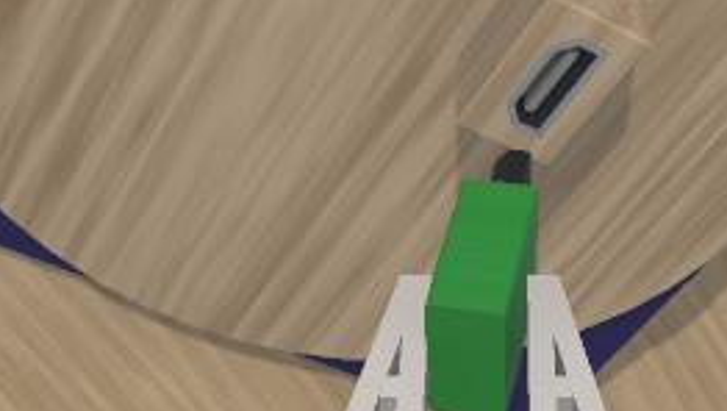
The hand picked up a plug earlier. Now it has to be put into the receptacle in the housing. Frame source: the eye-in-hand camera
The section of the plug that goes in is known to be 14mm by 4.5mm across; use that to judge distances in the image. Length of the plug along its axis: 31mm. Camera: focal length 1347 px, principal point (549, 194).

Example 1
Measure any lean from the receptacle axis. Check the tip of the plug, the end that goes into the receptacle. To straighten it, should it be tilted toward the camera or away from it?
Toward the camera

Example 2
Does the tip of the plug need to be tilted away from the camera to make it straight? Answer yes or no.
no

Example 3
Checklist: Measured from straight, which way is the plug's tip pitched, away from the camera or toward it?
The tip is pitched 2° away from the camera.

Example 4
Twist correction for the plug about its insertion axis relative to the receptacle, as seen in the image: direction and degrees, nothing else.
clockwise 31°

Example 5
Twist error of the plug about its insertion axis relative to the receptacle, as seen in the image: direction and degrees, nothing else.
counterclockwise 31°

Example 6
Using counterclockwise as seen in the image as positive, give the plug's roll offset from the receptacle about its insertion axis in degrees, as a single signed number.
31

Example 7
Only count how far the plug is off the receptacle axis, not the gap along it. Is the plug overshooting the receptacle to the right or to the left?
left

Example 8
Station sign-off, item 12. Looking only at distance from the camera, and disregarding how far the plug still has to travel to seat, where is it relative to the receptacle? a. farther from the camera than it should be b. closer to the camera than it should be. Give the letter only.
a

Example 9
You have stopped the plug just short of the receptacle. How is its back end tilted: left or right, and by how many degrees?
Left, 10°

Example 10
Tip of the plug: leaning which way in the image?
Right
